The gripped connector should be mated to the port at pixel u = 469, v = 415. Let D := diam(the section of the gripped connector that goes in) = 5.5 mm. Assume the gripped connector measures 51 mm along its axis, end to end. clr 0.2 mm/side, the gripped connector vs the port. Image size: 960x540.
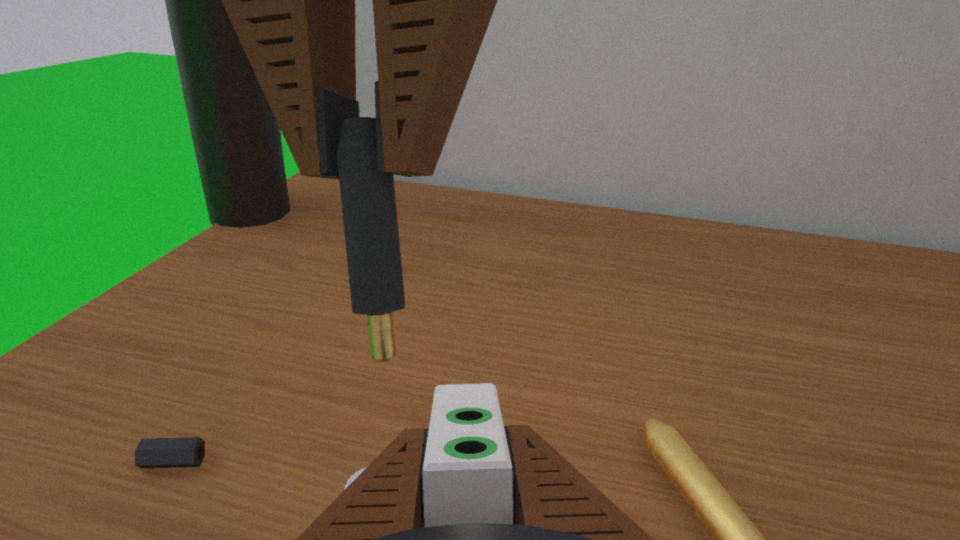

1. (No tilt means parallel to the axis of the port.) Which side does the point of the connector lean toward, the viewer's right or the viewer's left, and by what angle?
The viewer's right, 3.2°
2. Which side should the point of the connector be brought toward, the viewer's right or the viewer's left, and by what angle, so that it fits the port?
The viewer's left, 3.2°
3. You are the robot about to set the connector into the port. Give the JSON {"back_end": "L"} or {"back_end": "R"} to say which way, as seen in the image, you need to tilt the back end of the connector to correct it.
{"back_end": "R"}
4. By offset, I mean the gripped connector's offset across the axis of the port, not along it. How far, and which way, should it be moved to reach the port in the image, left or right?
17.7 mm right
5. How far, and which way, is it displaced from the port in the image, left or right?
17.7 mm left
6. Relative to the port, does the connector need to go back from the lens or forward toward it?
Forward toward the lens, 5.8 mm.
